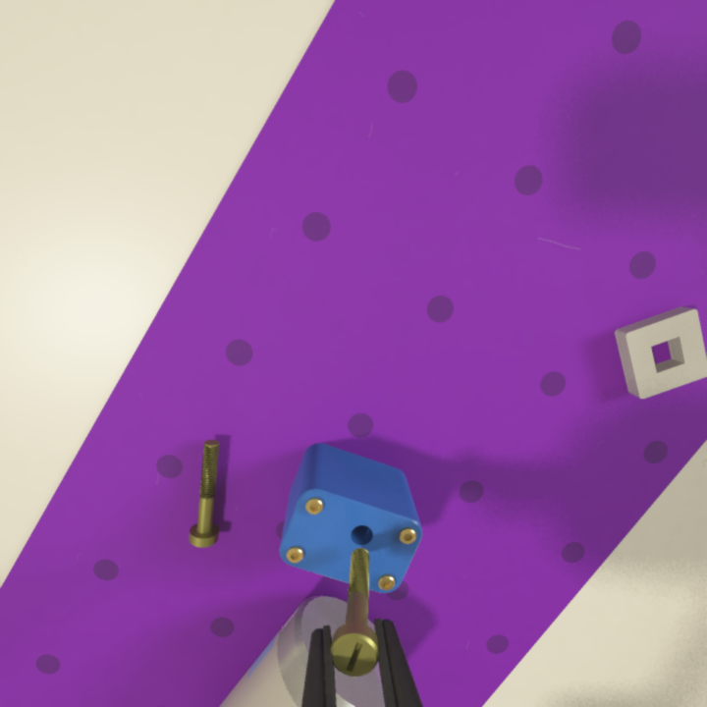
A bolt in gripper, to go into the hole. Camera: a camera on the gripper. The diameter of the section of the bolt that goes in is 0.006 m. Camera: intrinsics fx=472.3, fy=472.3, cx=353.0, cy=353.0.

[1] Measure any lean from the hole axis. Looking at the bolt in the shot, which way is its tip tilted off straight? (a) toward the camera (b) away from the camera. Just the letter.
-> b
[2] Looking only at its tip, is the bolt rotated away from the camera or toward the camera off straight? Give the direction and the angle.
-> Away from the camera, 5°
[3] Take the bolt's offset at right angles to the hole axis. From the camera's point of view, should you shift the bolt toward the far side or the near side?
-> The near side
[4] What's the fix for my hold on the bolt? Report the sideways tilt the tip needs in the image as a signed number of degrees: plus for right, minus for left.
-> -5°
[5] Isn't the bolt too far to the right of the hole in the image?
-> No
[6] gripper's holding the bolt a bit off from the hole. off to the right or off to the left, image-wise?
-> to the left
